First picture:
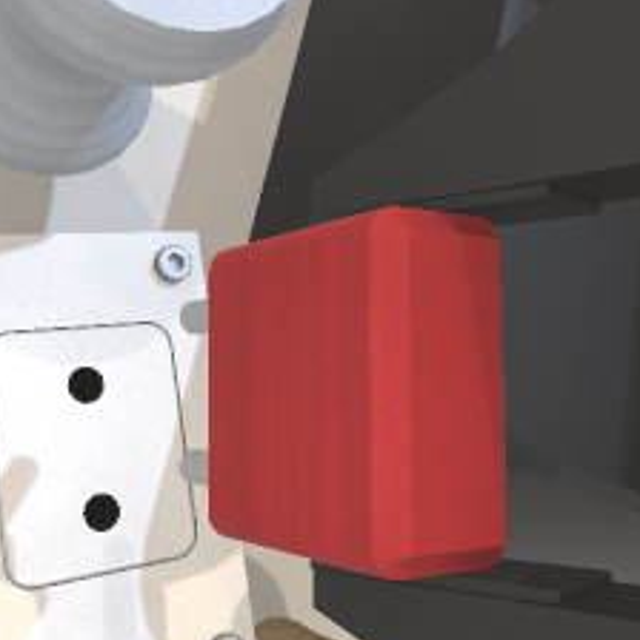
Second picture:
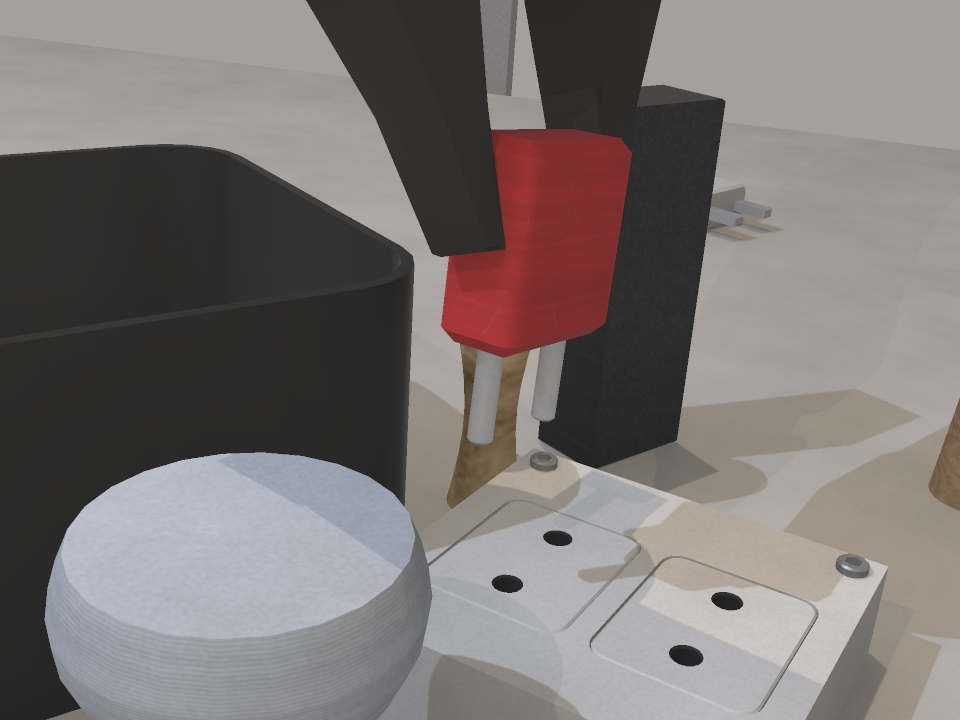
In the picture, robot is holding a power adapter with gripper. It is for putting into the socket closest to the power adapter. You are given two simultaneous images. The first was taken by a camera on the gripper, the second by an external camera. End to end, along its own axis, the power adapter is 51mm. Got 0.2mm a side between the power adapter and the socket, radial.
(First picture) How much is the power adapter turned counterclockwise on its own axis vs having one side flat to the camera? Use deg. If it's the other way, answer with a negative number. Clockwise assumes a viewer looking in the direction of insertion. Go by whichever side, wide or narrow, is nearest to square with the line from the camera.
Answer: 0

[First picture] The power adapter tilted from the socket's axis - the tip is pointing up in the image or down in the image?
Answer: up

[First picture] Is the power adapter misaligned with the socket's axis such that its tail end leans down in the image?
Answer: yes

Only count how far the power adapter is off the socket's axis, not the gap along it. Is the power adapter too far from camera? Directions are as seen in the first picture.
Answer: Yes

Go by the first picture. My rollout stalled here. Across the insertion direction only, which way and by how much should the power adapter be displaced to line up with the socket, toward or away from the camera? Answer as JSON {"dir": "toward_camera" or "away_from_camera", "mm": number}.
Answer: {"dir": "toward_camera", "mm": 5}

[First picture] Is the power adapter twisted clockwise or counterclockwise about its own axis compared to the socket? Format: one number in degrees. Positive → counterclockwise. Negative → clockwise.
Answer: -6

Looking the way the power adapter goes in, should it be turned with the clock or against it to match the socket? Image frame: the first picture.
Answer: Against it

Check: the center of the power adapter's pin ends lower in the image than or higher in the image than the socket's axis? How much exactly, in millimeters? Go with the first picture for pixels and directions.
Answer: higher, 4 mm

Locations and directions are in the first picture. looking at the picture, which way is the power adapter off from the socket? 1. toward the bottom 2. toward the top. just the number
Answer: 2
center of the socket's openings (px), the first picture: [94, 448]
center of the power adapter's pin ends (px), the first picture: [193, 391]
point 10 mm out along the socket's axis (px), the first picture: [118, 442]
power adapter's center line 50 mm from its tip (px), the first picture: [451, 390]
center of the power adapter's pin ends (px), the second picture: [512, 429]
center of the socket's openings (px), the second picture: [533, 560]
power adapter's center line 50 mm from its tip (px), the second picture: [551, 139]
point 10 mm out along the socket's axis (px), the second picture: [537, 513]
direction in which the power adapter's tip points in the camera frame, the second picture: [-0.12, 0.95, 0.29]
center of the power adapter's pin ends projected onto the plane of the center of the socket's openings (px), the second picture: [501, 563]
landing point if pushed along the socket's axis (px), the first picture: [116, 413]
